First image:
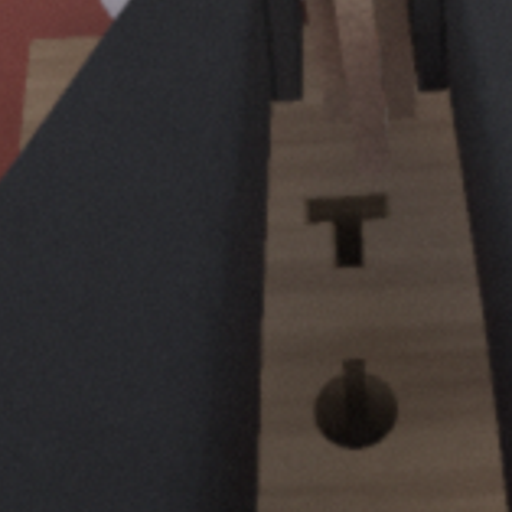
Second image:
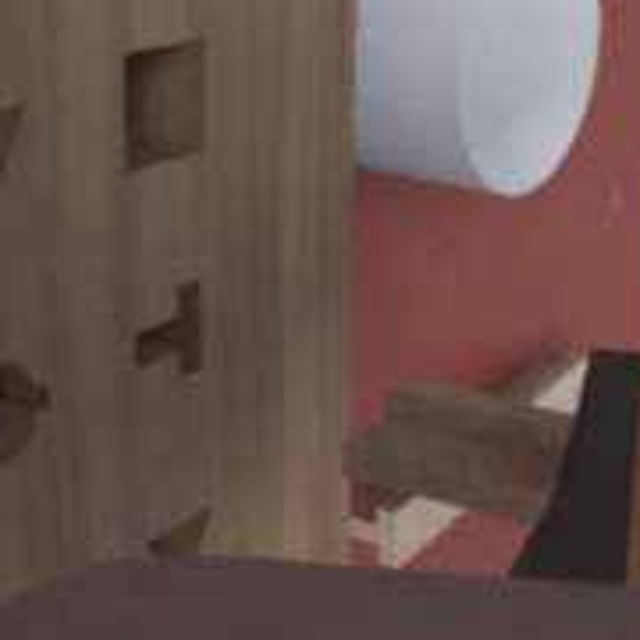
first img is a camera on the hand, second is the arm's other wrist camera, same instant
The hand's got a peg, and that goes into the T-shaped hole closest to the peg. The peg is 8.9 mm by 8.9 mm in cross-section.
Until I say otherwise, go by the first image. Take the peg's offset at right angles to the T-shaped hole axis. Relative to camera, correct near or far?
Far
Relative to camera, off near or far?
Near
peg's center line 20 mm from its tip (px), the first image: (358, 20)
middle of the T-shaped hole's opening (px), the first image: (347, 229)
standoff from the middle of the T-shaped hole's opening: 23.8 mm
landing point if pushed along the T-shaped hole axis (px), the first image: (377, 240)
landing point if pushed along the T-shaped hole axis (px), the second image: (161, 377)
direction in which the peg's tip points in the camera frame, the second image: [-0.88, -0.19, 0.43]
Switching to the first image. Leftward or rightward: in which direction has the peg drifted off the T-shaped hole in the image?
Rightward
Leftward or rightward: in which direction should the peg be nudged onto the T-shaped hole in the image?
Leftward
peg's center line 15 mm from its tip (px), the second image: (530, 480)
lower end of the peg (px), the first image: (372, 135)
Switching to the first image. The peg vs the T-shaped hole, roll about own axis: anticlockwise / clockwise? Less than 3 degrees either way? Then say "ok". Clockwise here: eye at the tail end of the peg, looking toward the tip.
ok
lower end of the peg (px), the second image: (374, 441)
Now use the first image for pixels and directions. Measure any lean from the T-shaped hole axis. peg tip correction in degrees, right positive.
-2
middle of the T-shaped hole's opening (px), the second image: (171, 339)
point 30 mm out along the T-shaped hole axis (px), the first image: (335, 90)
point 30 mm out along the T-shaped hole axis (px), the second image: (448, 416)
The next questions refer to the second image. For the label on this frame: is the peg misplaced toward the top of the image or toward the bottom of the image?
Bottom
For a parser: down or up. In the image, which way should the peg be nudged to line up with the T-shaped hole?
up
